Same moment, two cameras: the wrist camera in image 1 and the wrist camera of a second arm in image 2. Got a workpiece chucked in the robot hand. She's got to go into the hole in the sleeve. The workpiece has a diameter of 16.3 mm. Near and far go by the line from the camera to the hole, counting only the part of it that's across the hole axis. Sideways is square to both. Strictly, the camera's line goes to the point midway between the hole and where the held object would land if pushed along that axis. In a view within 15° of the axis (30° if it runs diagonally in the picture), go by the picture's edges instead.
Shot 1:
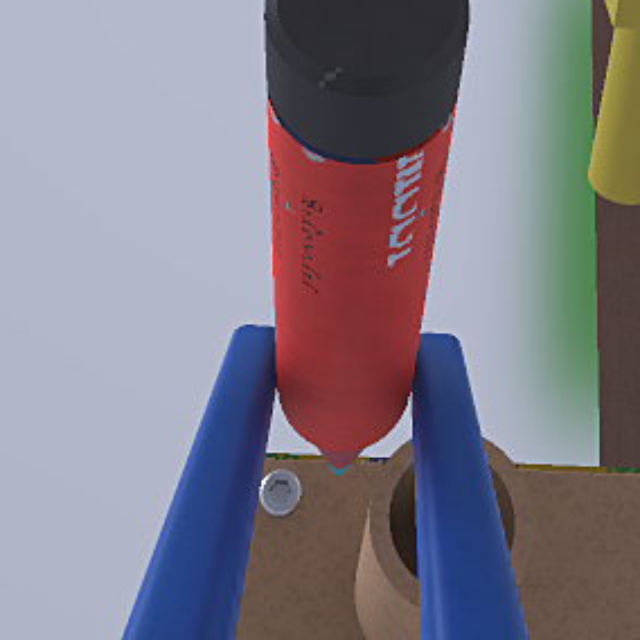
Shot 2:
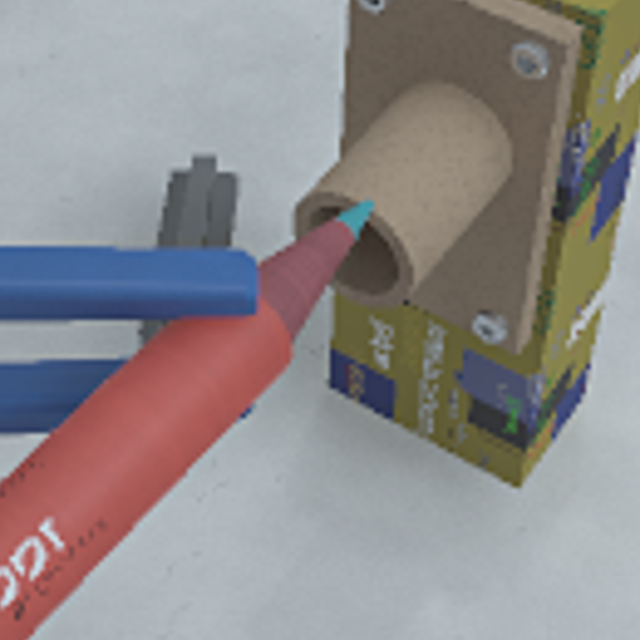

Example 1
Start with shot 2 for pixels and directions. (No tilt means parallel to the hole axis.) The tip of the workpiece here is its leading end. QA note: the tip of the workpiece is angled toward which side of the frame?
Right
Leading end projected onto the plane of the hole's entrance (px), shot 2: [380, 191]
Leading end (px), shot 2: [369, 203]
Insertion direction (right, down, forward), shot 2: [0.56, -0.55, 0.62]
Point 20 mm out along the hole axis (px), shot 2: [281, 329]
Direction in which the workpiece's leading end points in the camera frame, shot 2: [0.58, -0.52, 0.63]
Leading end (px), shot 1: [339, 469]
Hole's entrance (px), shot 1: [452, 518]
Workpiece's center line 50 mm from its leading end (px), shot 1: [348, 312]
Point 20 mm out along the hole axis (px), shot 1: [470, 463]
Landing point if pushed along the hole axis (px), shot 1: [337, 477]
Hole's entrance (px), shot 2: [351, 251]
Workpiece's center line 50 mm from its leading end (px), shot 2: [165, 407]
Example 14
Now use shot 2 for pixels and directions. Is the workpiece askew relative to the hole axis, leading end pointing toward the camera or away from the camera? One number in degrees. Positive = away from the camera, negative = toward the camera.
1
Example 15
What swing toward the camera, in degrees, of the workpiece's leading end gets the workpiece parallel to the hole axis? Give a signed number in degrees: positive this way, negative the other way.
1
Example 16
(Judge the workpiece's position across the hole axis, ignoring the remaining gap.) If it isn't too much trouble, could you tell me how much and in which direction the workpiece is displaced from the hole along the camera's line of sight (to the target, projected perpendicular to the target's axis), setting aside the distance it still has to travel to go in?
16.5 mm toward the camera
